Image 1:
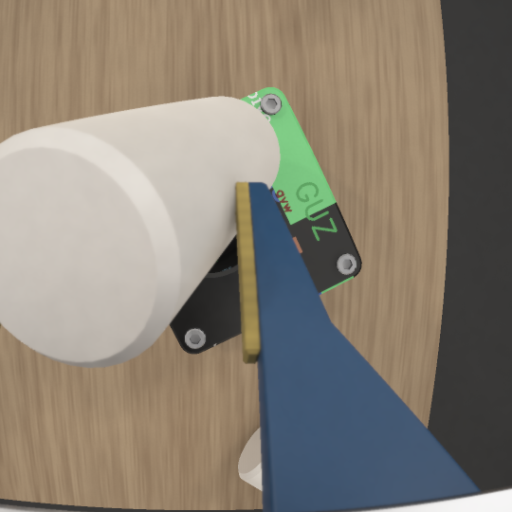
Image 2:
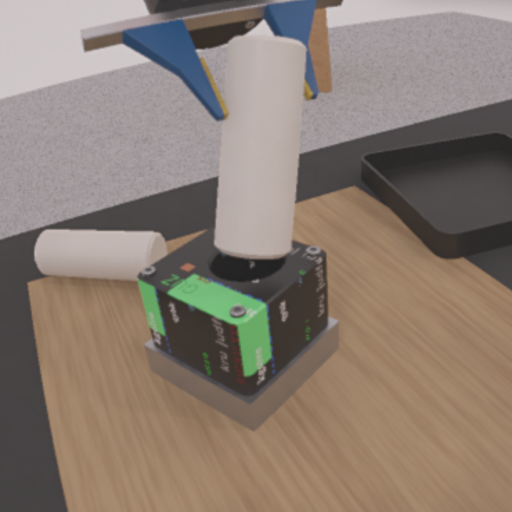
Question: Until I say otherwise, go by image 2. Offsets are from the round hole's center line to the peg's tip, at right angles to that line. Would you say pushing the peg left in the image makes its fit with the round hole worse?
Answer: No
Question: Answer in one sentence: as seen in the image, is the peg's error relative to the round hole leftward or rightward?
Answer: Its error is rightward.
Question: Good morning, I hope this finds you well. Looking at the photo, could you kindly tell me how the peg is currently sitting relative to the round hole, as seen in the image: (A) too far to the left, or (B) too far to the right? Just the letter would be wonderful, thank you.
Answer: B
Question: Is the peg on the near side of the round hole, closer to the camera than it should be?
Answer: Yes
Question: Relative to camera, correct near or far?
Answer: Far
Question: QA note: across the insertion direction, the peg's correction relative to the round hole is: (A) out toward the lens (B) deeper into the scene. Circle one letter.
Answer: B
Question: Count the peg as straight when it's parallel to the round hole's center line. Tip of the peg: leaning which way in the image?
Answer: Left
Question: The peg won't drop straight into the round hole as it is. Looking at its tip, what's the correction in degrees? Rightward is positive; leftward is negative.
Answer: +11°
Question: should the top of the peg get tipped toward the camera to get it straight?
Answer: yes
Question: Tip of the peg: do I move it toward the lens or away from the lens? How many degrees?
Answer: Away from the lens, 18°
